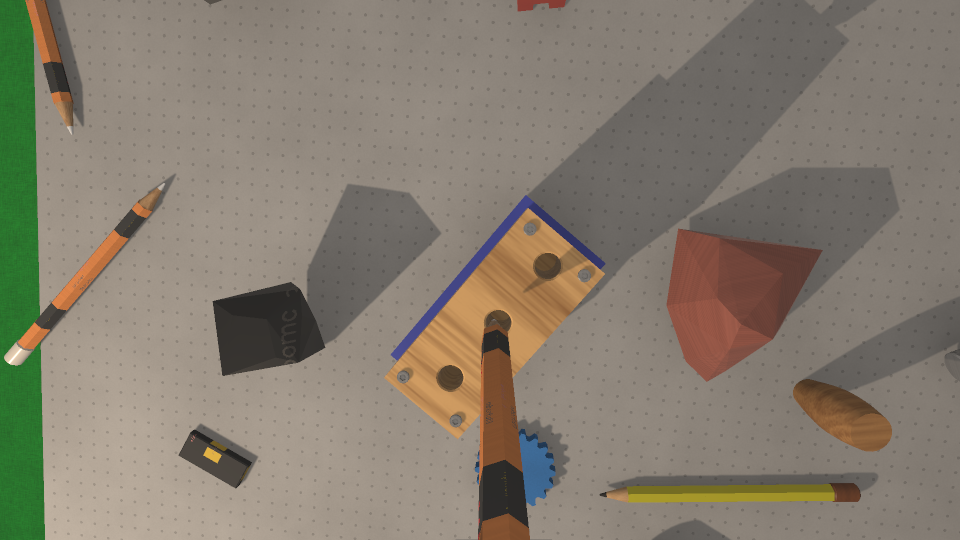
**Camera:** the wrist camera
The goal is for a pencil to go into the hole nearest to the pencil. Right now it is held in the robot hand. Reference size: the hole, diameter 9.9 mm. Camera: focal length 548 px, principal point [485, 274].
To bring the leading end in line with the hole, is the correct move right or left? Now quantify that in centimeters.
right, 0.14 cm

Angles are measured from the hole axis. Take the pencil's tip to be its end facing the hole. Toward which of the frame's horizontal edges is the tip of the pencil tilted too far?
Toward the top edge

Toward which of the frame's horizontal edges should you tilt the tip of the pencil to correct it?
Toward the bottom edge

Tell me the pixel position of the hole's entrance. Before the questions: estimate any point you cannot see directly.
[498, 323]

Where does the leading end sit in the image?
[493, 319]

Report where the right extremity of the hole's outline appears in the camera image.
[511, 323]

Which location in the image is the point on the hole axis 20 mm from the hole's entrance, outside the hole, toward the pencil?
[496, 334]

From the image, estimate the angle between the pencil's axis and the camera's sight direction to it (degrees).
19.9°

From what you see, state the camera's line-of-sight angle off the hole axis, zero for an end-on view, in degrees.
11.9°

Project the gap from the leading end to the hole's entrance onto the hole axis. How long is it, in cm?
Unclear from nearly end-on: probably 0.00 to 1.70 cm. A look from the side would settle it.

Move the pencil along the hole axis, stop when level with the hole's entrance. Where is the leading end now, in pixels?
[494, 315]
